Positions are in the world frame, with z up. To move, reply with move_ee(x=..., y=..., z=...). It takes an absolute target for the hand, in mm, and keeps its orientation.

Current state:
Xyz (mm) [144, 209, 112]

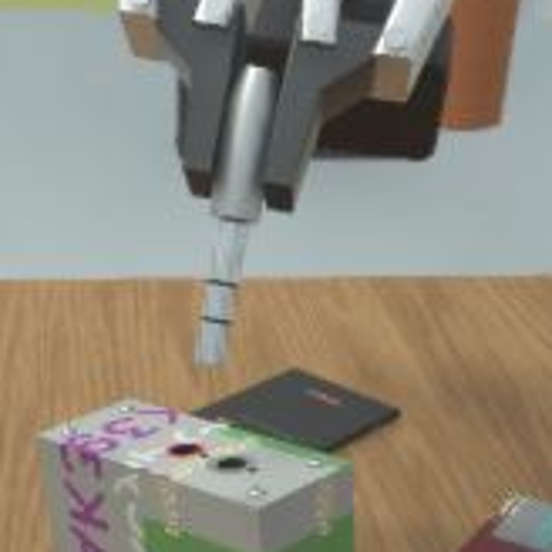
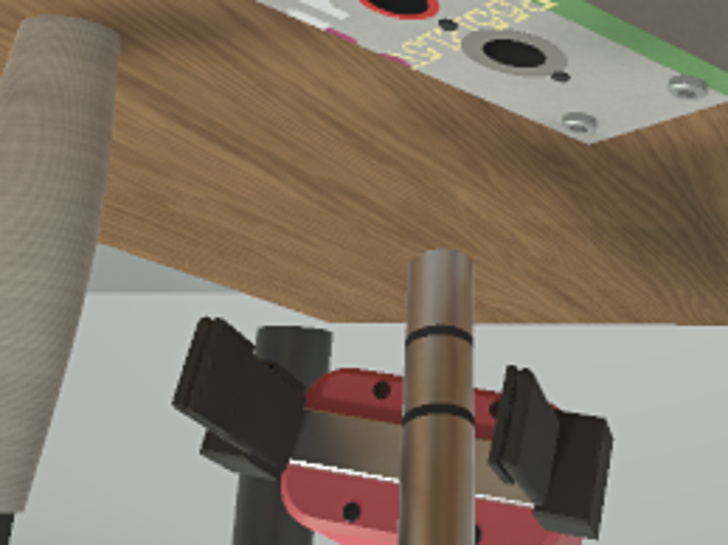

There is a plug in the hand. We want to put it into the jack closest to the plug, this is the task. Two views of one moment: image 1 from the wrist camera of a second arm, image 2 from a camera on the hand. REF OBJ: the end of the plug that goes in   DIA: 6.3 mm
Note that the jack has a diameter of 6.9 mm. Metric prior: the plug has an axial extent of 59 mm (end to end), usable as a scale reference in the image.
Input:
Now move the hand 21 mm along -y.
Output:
move_ee(x=144, y=188, z=112)
